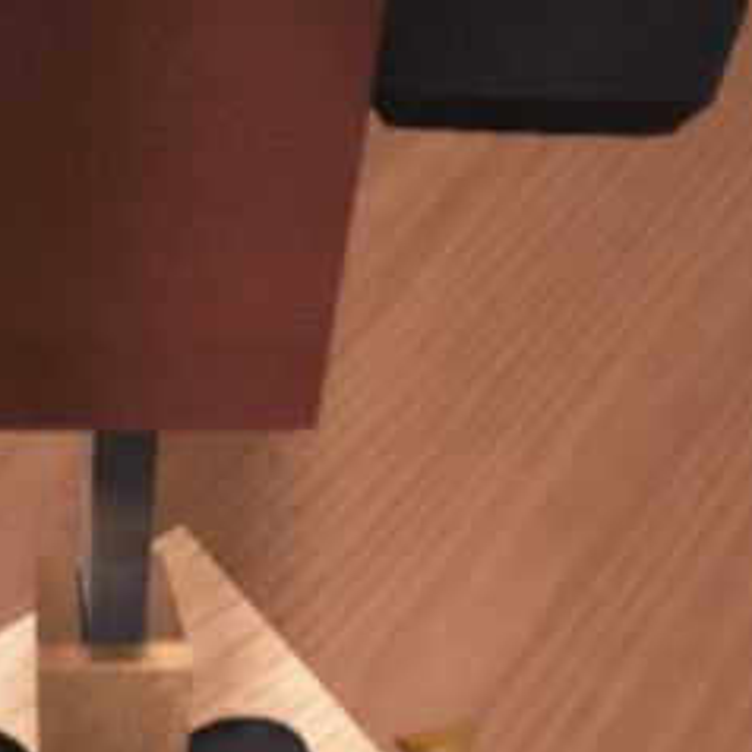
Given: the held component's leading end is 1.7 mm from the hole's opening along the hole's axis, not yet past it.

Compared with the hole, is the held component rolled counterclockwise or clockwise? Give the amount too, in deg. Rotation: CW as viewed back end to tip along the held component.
0°
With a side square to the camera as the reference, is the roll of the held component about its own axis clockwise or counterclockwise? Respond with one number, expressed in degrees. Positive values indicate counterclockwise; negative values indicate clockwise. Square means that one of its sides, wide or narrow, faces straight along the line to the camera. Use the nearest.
5
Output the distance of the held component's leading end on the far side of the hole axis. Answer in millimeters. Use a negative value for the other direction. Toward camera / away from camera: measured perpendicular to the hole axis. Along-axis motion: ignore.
-3.4
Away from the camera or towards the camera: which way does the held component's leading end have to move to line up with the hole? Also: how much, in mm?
Away, 3.4 mm
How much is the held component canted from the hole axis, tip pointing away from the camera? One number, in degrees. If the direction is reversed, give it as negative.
0
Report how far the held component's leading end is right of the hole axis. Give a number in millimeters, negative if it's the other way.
0.3
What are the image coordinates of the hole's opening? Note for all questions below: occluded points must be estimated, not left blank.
(106, 604)
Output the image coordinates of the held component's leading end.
(110, 605)
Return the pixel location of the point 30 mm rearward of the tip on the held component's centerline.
(129, 26)
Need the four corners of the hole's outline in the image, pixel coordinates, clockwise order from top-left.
(76, 570), (125, 569), (140, 644), (83, 645)
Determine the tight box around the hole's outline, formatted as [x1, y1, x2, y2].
[76, 569, 140, 645]
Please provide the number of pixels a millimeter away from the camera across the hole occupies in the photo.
6.5
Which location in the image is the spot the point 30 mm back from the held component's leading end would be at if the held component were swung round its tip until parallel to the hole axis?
(129, 26)
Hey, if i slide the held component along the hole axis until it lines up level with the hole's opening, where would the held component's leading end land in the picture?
(109, 628)
